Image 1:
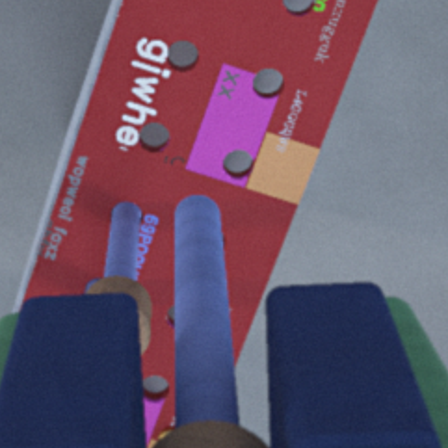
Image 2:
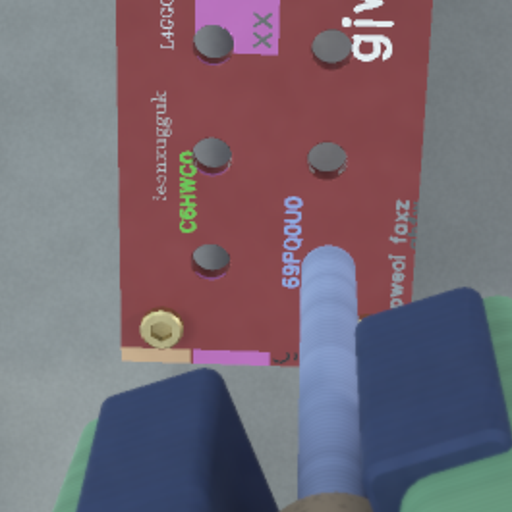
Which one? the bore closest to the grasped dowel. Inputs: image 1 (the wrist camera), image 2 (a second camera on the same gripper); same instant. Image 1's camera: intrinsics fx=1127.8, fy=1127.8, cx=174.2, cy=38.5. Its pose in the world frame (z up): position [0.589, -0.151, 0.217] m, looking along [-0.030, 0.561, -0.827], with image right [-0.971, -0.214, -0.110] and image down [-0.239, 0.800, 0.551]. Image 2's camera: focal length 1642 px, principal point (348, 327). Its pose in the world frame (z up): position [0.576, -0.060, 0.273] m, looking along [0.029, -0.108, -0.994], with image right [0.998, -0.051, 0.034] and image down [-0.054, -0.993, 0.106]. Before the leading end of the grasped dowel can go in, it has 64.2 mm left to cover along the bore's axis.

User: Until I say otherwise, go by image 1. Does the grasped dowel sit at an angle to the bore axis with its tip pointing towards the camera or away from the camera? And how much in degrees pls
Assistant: 0.0°
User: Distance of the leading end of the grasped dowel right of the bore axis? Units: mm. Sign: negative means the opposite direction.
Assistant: 1.1
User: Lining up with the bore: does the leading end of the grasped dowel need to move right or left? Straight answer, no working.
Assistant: Left
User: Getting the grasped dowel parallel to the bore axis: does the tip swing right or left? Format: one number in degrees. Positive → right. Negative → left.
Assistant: 0.0
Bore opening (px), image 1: (182, 56)
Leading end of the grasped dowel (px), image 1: (197, 214)
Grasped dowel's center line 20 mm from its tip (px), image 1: (201, 306)
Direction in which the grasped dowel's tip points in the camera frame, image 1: [0.00, -0.25, 0.97]
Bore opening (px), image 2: (332, 50)
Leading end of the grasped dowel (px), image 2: (328, 268)
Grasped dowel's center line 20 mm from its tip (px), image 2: (330, 374)
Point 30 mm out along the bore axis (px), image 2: (334, 131)
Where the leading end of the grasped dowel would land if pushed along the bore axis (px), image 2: (324, 55)
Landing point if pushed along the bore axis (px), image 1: (189, 54)
